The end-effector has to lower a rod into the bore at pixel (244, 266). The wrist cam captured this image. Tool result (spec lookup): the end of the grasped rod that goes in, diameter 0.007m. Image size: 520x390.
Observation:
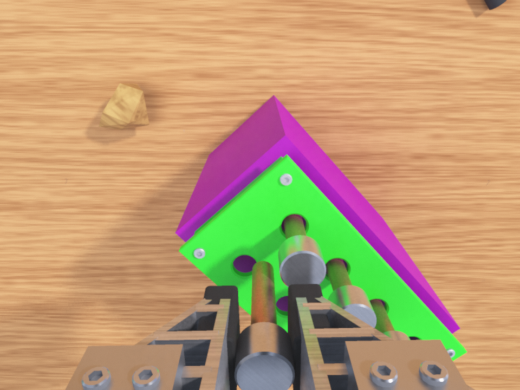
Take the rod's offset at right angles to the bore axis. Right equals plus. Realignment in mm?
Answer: -6.3 mm
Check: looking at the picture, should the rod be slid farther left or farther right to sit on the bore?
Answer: Farther left
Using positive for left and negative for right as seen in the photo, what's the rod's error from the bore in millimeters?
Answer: -6.3 mm
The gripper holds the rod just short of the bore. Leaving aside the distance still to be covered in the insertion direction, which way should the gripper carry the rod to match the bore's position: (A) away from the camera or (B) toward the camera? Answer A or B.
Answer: A
